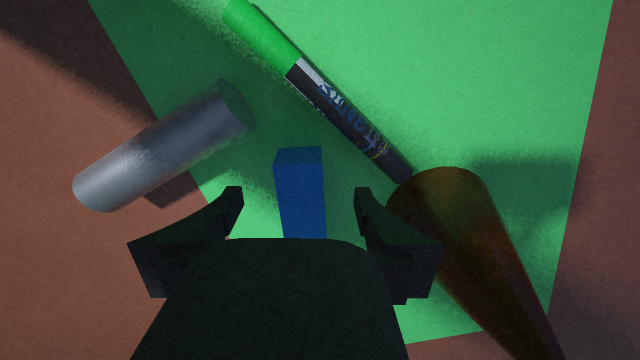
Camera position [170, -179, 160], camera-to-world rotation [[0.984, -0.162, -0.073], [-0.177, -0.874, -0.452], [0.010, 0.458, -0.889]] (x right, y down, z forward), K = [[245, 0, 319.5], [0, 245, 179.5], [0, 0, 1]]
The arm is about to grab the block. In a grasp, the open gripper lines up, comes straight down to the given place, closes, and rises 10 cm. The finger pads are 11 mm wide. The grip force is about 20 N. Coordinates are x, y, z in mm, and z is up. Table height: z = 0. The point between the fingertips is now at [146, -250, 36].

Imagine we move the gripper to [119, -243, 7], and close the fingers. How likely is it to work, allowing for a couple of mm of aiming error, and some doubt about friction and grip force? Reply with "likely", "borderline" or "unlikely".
unlikely
